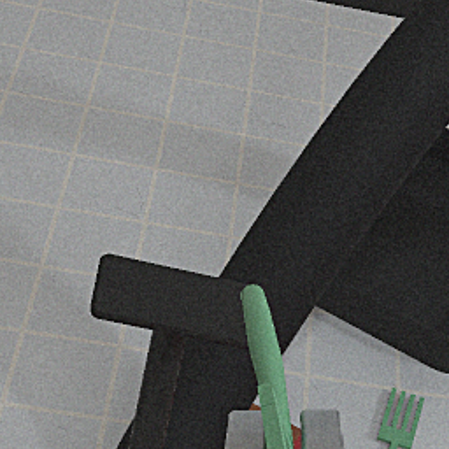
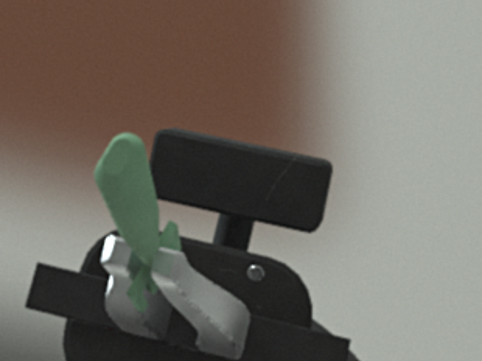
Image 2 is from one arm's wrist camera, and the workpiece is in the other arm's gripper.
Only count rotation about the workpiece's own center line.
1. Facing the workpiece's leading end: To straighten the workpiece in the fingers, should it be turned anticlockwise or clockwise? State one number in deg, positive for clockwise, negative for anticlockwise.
-17
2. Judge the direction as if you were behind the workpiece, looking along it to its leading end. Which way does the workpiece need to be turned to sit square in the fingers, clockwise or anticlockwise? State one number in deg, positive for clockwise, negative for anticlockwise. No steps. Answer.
17
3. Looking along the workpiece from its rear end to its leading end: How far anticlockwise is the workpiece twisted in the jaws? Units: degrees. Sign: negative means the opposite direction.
17
